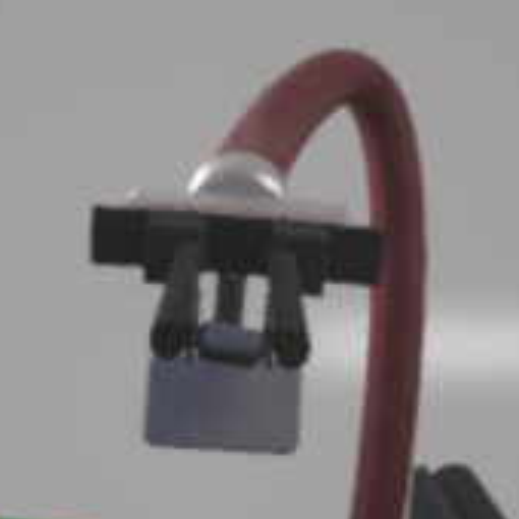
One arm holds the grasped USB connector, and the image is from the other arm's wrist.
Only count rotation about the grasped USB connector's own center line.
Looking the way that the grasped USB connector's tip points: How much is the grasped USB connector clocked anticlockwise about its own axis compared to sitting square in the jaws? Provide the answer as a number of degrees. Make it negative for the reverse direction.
6
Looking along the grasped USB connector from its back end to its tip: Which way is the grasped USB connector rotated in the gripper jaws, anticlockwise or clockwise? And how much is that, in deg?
anticlockwise, 6°
